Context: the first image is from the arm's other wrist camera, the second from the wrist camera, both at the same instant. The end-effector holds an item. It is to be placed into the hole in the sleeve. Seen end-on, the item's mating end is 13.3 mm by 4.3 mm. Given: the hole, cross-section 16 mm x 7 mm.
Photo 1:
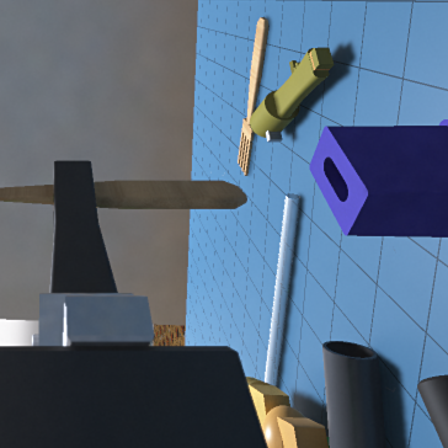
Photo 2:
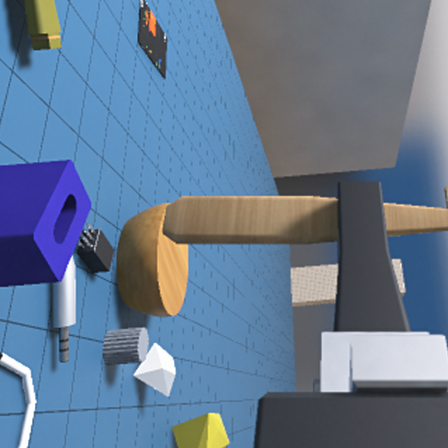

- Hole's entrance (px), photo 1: (335,178)
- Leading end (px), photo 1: (241,194)
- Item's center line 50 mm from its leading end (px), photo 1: (77,194)
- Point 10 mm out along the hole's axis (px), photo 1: (301,178)
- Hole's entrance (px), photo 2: (65,218)
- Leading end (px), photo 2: (165,219)
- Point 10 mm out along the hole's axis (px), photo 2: (102,215)
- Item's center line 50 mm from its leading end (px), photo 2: (352,219)
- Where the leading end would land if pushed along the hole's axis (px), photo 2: (57,228)
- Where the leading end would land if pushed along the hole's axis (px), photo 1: (340,195)

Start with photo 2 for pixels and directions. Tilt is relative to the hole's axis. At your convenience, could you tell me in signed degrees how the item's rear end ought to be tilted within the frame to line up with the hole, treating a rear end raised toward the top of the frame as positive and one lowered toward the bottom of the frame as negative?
+5°

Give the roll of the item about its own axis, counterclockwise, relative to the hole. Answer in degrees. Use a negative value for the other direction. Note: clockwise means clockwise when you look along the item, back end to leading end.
21

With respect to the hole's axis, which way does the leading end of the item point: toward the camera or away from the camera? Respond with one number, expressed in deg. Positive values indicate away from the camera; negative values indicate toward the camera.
0

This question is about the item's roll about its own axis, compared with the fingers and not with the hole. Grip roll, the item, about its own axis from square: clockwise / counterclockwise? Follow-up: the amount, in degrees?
Counterclockwise, 21°

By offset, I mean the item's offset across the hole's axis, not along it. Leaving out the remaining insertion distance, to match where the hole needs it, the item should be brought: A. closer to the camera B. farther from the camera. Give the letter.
B

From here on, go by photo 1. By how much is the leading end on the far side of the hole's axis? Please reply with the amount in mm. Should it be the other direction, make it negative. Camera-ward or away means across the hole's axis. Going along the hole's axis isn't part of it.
-2

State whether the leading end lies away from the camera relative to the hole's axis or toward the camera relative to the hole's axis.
Toward

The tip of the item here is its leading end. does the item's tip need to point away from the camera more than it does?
no

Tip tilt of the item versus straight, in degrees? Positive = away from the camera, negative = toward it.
+5°
